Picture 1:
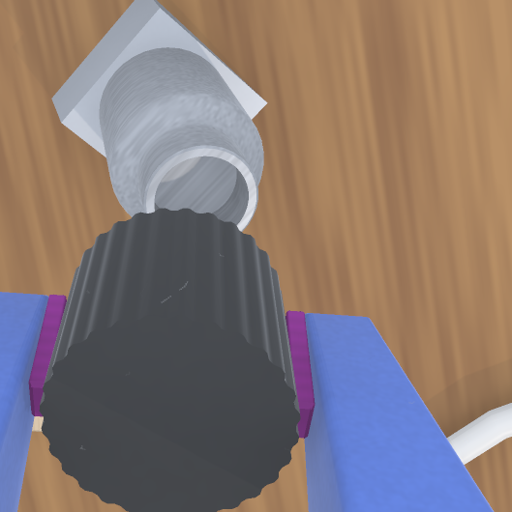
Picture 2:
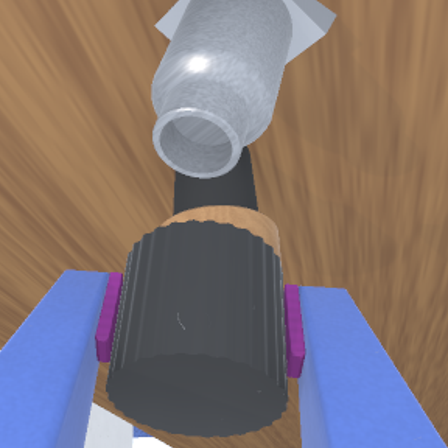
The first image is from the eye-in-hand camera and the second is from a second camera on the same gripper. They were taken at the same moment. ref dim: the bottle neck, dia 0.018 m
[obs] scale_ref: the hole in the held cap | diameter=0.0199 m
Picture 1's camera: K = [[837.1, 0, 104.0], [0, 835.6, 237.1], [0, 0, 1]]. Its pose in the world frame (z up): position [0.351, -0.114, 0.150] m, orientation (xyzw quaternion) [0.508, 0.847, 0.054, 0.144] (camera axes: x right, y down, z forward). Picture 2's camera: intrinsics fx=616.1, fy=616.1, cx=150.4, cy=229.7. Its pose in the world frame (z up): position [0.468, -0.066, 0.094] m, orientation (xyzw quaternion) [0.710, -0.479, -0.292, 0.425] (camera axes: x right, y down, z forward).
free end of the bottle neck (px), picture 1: (201, 200)
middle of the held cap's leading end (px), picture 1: (175, 301)
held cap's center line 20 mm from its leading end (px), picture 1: (168, 406)
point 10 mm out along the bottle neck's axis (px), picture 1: (213, 229)
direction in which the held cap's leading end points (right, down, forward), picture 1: [0.11, -0.46, 0.88]
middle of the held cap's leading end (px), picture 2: (203, 271)
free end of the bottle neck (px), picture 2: (195, 145)
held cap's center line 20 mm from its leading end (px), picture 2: (196, 382)
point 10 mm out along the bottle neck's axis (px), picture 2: (183, 180)
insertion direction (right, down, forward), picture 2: [0.28, -0.74, 0.62]
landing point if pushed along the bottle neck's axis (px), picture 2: (237, 153)
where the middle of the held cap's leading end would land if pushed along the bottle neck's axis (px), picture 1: (147, 201)
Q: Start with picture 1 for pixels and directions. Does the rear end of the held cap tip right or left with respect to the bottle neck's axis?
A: left
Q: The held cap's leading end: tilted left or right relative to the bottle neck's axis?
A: right
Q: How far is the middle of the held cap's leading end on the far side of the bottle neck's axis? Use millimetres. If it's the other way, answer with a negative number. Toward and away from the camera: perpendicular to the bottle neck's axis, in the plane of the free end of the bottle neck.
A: -2.9
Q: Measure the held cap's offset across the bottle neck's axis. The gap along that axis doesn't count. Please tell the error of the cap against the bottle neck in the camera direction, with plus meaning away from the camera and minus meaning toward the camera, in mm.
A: -2.9 mm
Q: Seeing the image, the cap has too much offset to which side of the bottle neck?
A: The left
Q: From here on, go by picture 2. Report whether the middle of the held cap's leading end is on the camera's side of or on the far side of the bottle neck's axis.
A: camera's side
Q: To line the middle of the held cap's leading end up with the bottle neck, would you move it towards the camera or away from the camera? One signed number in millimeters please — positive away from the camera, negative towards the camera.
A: 1.5
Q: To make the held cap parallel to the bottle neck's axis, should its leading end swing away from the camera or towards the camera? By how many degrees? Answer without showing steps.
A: towards, 3 degrees
